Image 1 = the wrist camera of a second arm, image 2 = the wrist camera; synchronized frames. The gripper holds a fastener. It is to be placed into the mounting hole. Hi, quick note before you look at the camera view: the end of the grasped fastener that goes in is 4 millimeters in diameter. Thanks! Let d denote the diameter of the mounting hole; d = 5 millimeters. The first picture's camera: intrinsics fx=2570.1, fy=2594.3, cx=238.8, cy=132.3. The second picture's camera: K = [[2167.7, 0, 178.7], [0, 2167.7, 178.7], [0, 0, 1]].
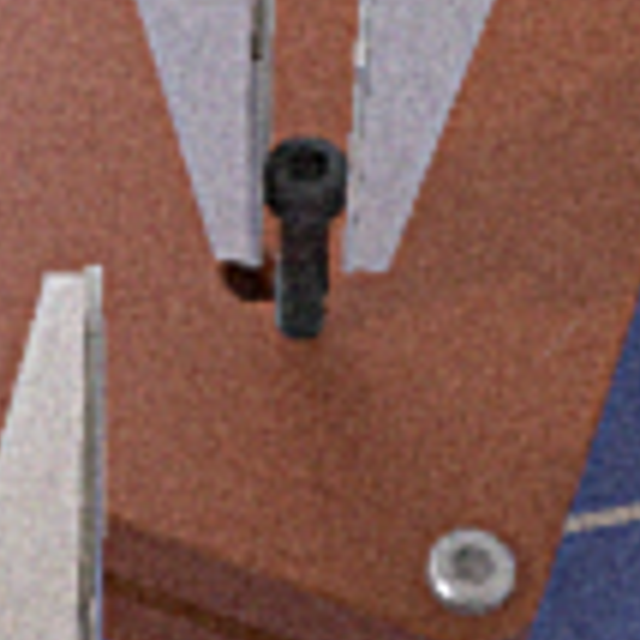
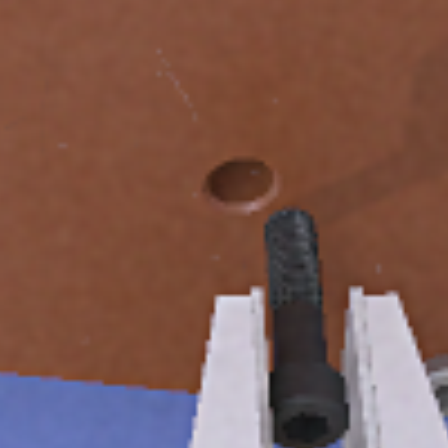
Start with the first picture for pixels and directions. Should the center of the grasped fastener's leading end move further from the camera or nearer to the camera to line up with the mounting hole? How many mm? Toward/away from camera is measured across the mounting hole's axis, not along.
Further, 4.0 mm
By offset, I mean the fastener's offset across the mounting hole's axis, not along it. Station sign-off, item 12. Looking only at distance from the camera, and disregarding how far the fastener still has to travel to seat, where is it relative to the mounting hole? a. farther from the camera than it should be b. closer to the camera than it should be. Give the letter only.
b
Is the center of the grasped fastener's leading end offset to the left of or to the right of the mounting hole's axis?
Right
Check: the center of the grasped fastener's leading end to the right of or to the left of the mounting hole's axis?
Right
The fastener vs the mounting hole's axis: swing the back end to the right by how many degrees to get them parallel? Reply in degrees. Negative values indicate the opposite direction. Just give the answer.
4
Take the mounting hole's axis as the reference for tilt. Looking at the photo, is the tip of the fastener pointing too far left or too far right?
It's pointing too far right.
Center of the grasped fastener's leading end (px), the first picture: x=300, y=321
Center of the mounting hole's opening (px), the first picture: x=255, y=273
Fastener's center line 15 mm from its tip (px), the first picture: x=305, y=203
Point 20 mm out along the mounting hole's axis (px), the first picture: x=280, y=113
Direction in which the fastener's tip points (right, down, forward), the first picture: [-0.01, 0.63, 0.78]
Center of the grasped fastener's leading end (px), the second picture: x=289, y=224
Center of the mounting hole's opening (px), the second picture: x=241, y=185
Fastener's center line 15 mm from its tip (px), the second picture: x=302, y=377
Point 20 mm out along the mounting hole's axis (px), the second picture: x=276, y=395
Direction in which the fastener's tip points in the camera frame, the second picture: [-0.02, -0.71, 0.70]
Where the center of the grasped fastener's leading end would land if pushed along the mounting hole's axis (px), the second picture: x=289, y=222
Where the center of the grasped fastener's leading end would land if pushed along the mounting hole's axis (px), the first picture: x=300, y=323
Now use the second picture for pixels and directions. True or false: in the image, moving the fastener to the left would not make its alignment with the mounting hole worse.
True
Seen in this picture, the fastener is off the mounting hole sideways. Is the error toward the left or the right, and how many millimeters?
Toward the right, 3.1 mm
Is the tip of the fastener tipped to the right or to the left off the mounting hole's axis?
Right
